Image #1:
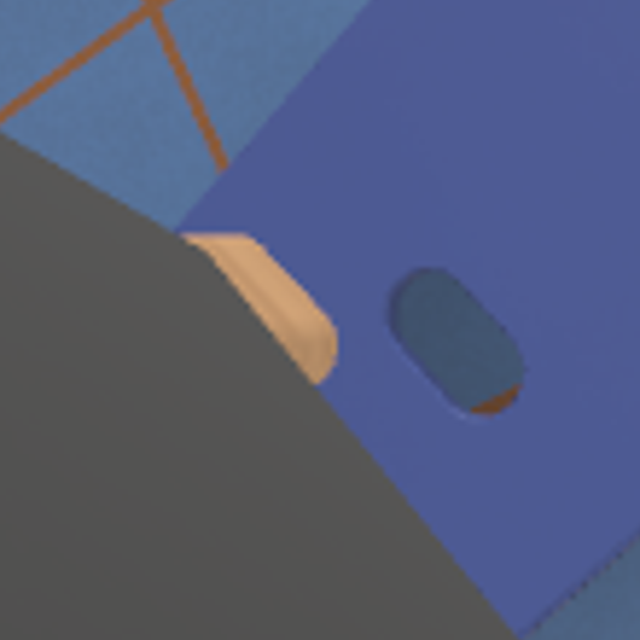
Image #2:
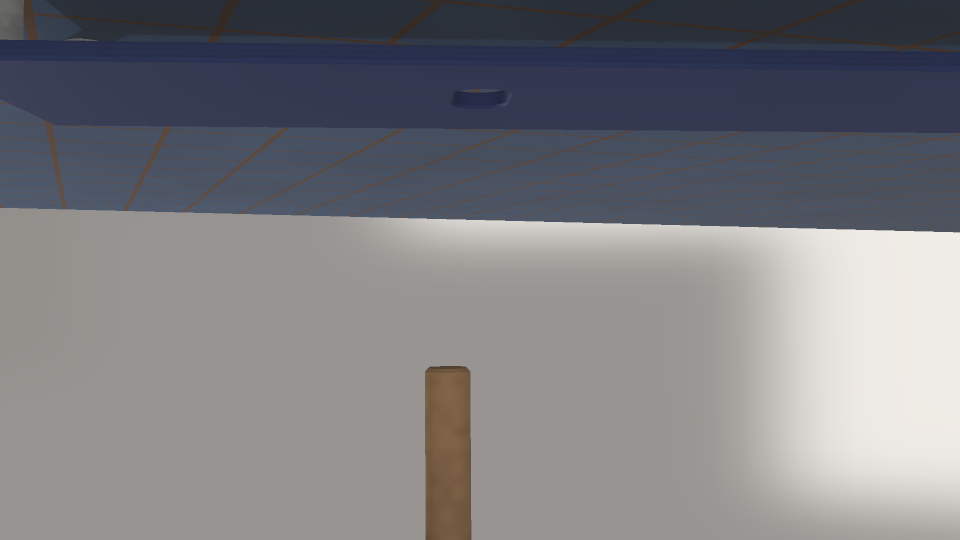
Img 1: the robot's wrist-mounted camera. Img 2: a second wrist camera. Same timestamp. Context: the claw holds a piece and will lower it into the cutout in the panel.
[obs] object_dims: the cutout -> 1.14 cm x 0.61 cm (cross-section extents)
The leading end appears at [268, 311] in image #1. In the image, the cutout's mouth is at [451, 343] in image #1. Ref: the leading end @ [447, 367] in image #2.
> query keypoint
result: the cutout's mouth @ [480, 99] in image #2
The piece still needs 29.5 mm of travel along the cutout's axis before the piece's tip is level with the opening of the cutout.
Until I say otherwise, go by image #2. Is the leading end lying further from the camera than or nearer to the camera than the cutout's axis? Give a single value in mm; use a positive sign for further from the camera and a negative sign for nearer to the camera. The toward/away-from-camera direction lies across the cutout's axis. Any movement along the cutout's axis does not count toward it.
-0.1
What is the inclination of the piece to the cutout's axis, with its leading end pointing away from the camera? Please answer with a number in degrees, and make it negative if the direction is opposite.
+2
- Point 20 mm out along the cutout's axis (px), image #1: [309, 352]
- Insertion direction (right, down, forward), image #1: [0.63, -0.05, 0.78]
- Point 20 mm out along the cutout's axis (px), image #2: [480, 280]
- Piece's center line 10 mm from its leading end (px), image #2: [448, 459]
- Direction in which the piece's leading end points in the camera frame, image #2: [-0.01, -1.00, 0.06]
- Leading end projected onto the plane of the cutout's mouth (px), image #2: [447, 99]
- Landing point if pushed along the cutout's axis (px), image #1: [488, 305]
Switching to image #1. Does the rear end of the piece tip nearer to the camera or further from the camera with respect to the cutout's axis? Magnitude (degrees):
Nearer, 1°
